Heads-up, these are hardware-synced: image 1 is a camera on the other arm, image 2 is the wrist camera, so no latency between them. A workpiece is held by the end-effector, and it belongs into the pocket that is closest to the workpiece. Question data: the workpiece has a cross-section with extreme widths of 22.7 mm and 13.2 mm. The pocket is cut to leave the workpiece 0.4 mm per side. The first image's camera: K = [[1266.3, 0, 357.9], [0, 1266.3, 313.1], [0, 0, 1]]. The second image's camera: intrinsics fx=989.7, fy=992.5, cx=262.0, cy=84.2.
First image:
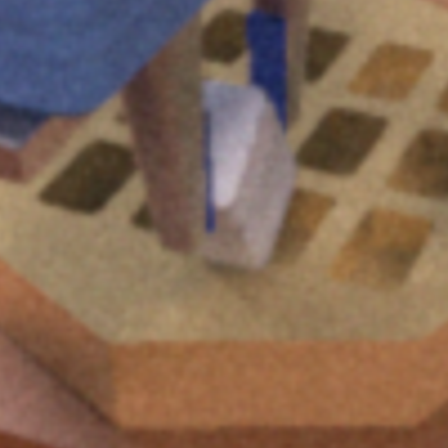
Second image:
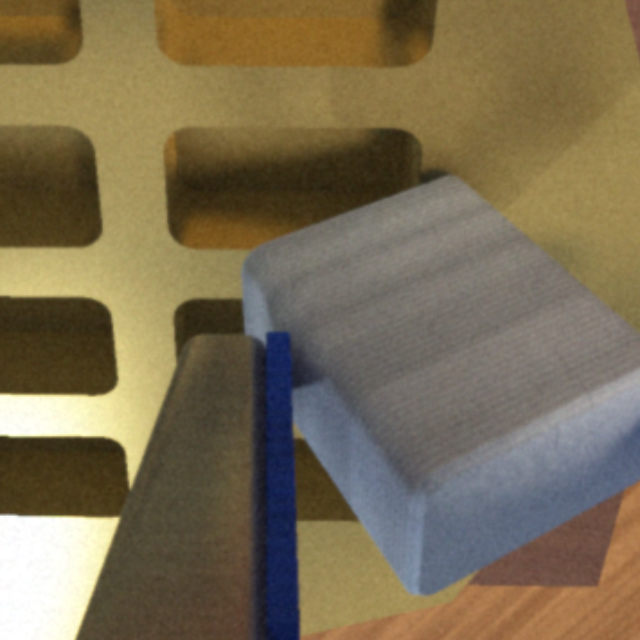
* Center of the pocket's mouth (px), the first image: x=282, y=223
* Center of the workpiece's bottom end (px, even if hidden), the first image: x=250, y=211
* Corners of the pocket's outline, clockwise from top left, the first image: x=274, y=181, x=340, y=197, x=291, y=269, x=221, y=250
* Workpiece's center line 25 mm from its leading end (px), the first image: x=214, y=144
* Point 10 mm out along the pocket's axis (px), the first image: x=280, y=180
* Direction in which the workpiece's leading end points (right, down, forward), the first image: [0.16, 0.37, 0.91]
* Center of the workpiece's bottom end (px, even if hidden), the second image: x=353, y=262
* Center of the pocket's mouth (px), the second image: x=291, y=191
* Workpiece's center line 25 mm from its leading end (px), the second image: x=538, y=470
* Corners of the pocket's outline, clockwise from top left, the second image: x=161, y=126, x=424, y=128, x=412, y=251, x=169, y=249
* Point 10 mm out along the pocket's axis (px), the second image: x=293, y=262
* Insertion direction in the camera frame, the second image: [0.02, -0.50, 0.86]
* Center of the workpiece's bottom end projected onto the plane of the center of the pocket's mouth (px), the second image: x=349, y=223
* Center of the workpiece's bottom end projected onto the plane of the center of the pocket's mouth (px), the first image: x=252, y=235
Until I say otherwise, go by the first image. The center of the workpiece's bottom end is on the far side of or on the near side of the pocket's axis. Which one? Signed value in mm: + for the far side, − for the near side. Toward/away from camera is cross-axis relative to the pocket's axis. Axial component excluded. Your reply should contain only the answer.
-3.4
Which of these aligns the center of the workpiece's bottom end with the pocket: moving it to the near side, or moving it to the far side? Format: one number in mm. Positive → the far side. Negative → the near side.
3.4
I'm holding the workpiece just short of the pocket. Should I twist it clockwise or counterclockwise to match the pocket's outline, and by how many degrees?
Clockwise, 2.6 degrees.
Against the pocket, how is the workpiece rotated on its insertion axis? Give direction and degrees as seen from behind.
Anticlockwise 2.6°
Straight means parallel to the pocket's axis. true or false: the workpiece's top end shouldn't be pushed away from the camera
false
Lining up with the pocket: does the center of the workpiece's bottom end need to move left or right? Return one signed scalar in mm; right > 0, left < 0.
5.8
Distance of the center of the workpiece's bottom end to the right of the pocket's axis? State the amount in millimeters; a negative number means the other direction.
-5.8
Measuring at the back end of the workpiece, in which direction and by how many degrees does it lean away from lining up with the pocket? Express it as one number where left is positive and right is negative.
+11.8°
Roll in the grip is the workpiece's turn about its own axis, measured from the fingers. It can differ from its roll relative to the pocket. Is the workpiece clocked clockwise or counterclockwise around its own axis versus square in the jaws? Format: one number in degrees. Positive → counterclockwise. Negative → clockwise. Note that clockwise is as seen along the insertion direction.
2.7
